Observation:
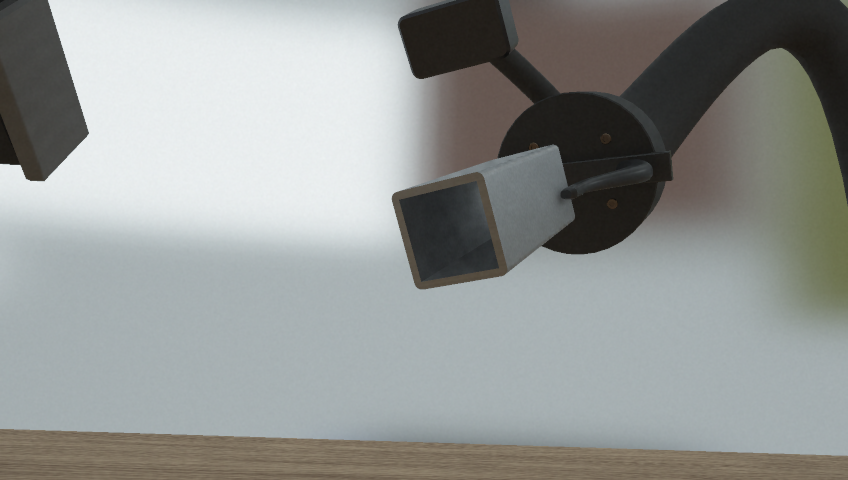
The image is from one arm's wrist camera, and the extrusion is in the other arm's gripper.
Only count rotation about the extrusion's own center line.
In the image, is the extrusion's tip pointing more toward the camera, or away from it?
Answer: Toward

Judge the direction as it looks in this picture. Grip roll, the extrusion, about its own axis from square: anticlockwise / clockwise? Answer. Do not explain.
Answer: Anticlockwise

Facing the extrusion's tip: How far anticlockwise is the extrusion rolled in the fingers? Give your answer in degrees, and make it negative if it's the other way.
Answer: 7

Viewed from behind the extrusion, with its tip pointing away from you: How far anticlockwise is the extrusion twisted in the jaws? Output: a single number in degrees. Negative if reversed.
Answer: -7
